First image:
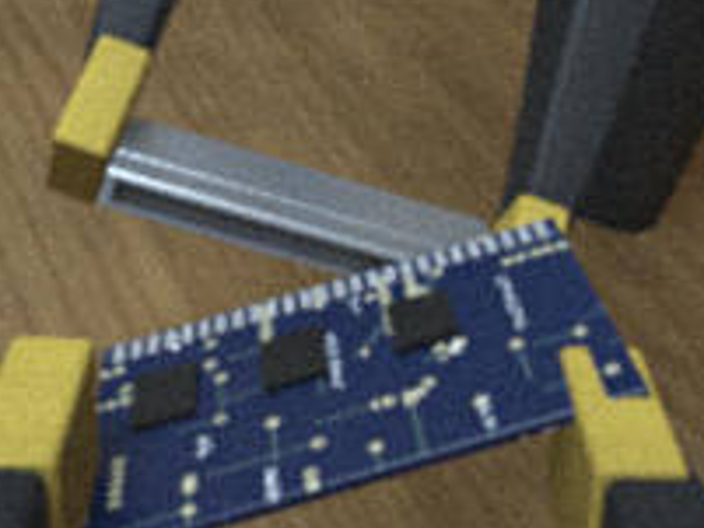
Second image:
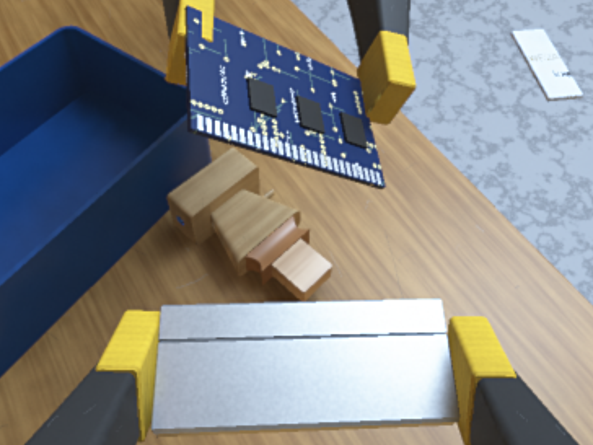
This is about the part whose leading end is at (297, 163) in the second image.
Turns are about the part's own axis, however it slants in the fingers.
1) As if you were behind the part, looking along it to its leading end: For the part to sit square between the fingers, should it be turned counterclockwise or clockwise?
clockwise
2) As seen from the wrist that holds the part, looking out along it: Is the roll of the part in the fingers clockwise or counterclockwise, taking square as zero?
counterclockwise
